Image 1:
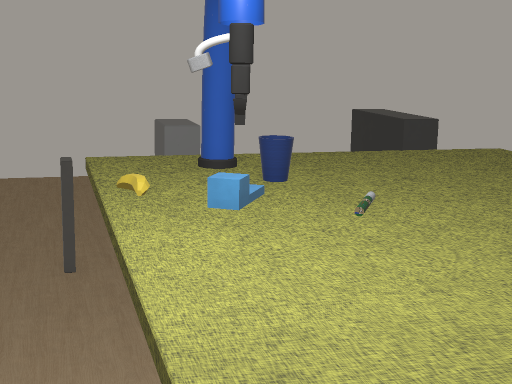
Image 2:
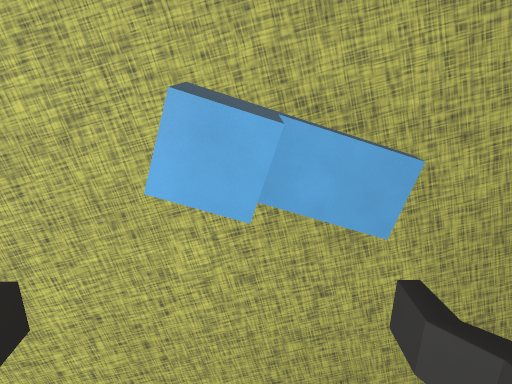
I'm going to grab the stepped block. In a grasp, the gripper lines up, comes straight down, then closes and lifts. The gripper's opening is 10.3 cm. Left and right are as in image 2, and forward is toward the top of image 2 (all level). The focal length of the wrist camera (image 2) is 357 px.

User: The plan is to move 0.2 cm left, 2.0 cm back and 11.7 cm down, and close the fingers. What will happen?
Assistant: A finger catches its edge, and pushes it aside.

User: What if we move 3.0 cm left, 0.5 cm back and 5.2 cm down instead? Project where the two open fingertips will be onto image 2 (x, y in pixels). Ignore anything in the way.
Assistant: [27, 239] and [274, 239]

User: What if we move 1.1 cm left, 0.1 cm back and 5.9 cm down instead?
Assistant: [78, 222] and [315, 222]

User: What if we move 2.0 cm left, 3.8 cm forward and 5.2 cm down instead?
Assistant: [30, 135] and [302, 136]
